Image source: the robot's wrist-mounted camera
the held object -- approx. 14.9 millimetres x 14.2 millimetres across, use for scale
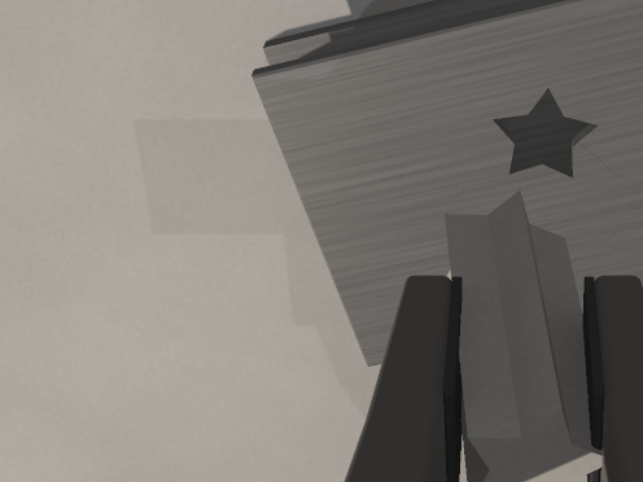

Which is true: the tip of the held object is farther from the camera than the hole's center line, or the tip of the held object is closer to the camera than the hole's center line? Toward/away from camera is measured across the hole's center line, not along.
Closer
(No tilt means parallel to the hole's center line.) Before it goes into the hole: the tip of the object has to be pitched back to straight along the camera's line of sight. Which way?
Away from the lens
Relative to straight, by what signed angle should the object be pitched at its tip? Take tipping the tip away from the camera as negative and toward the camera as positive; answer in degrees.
-4.8°
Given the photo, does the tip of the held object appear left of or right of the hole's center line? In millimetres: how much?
Left, 5.9 mm
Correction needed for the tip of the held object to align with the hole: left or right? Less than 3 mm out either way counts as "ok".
Right
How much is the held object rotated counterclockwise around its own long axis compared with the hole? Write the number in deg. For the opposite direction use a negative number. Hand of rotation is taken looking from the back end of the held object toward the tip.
-14.4
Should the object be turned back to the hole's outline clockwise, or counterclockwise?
counterclockwise
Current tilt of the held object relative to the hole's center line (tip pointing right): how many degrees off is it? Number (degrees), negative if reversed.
-6.1
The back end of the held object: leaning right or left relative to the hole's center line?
Right
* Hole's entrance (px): (544, 137)
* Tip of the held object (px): (499, 242)
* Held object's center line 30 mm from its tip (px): (528, 427)
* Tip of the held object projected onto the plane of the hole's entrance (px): (502, 102)
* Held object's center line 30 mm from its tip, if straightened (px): (495, 410)
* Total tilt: 7.8°
